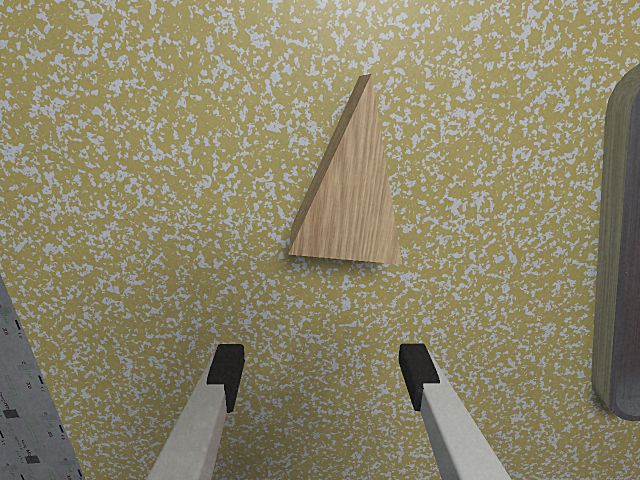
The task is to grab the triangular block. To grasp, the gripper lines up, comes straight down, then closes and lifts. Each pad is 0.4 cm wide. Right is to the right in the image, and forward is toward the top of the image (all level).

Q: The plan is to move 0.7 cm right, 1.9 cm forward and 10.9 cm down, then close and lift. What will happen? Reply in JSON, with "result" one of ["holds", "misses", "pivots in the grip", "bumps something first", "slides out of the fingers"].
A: {"result": "bumps something first"}

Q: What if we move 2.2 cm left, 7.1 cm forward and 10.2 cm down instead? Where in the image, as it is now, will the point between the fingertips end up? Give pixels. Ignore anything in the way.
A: [269, 96]

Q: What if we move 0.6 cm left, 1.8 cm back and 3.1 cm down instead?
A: [305, 343]

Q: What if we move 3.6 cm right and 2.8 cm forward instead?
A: [448, 266]

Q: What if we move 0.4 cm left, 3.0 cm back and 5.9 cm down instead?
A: [309, 329]

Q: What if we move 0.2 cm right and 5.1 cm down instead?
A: [322, 278]

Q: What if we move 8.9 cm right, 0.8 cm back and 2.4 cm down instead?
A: [558, 328]

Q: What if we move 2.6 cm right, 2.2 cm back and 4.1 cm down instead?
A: [381, 335]
